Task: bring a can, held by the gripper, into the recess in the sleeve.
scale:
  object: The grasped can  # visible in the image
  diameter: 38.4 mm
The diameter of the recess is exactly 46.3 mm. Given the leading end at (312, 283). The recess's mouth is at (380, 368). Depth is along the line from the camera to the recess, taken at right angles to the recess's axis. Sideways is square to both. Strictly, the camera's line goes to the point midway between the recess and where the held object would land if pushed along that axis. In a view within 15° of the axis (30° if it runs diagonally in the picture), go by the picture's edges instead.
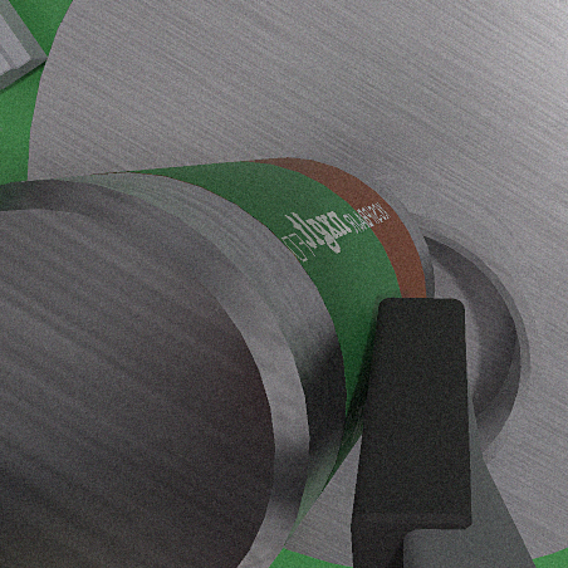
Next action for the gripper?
Tilt the can's back end 8° right, pivoting on its leading end. Shift the can 15.4 mm right and 10.2 mm away from the camera. Then guide it straight in.
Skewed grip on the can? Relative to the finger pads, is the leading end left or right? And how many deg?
right, 9°
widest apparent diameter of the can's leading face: 227 px
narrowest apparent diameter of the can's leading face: 212 px
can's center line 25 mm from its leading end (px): (251, 319)
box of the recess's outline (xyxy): [240, 231, 520, 493]
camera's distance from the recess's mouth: 13.8 cm
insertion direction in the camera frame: [0.00, -0.28, 0.96]
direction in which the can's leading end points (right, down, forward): [0.12, -0.20, 0.97]
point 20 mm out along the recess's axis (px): (365, 418)
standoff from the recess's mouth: 5.8 mm
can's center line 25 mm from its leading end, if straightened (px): (274, 335)
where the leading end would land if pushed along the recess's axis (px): (319, 274)
